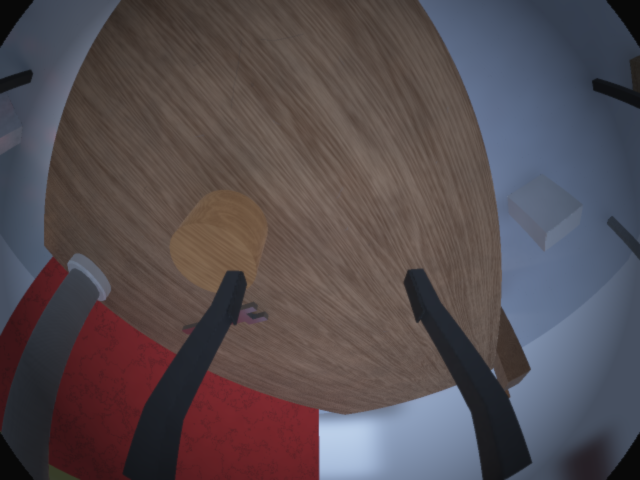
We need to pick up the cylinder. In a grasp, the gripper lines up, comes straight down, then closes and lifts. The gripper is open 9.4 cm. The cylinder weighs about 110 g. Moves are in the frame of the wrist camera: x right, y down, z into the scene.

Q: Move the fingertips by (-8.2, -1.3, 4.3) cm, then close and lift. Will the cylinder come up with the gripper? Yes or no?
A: Yes
